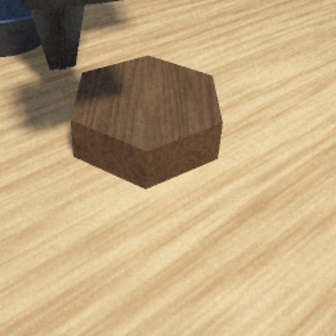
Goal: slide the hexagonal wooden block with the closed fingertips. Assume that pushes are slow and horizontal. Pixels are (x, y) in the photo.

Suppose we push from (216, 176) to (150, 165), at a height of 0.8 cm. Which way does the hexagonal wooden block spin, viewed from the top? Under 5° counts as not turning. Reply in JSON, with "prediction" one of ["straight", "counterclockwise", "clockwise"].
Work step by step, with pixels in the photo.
In the photo, it goes mostly left.
The center of mass is at (147, 113). Projected to the push's height, it's at (146, 119).
The push's line passes below the center of mass.
Pushing left, below the center of mass, turns it clockwise.
Answer: {"prediction": "clockwise"}
